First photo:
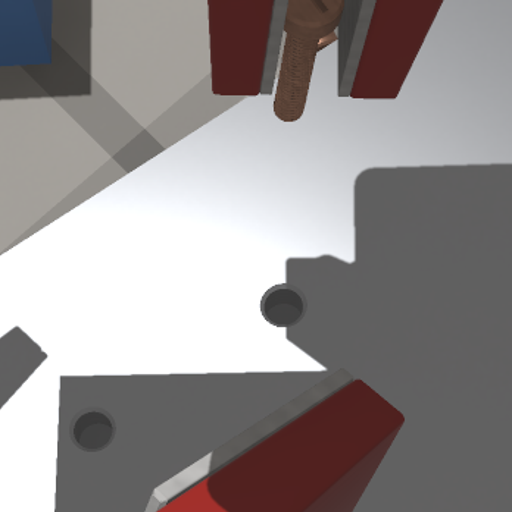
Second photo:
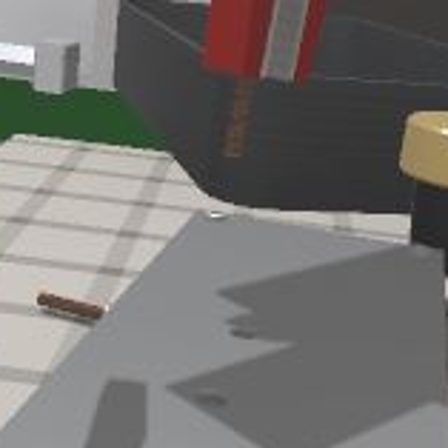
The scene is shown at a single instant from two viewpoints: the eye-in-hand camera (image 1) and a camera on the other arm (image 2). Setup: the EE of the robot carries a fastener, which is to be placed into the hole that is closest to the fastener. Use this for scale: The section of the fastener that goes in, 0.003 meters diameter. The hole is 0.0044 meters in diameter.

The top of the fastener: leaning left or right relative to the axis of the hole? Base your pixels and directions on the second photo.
right

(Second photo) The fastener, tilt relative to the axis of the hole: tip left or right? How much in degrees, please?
3.8° left

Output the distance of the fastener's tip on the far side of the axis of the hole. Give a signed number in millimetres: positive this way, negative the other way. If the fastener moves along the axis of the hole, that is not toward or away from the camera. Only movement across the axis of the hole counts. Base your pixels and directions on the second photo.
6

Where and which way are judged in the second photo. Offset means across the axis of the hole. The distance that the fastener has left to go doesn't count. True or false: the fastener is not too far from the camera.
False

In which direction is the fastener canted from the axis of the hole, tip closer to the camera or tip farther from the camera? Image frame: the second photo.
closer

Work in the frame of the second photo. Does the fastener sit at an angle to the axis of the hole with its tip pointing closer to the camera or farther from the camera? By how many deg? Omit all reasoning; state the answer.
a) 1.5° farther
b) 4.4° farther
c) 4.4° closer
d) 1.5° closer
c
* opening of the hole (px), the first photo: (283, 305)
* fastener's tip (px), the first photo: (288, 108)
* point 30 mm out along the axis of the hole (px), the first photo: (282, 185)
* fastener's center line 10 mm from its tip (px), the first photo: (300, 51)
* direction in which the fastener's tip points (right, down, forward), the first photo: [0.00, 0.22, 0.97]
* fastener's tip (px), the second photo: (232, 155)
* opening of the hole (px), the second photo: (244, 332)
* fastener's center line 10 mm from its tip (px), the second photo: (243, 95)
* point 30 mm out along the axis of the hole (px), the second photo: (266, 162)
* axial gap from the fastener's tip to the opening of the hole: 29 mm
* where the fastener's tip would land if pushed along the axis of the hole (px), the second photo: (212, 314)
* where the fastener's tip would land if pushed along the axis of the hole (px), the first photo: (288, 236)
